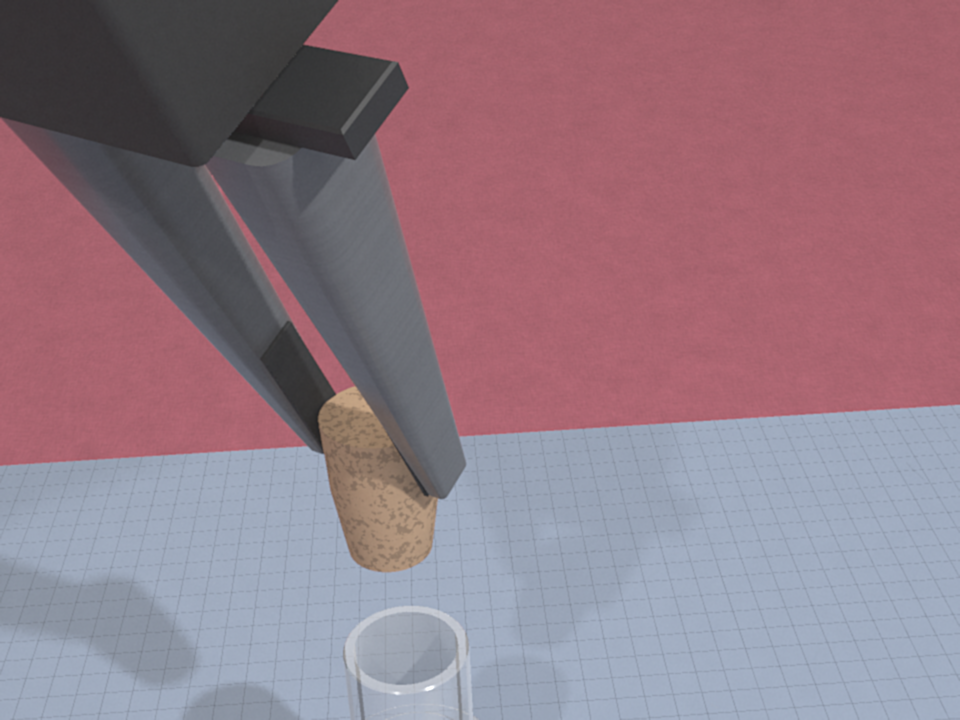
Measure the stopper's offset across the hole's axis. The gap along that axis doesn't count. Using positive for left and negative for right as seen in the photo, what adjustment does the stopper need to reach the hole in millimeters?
-1 mm
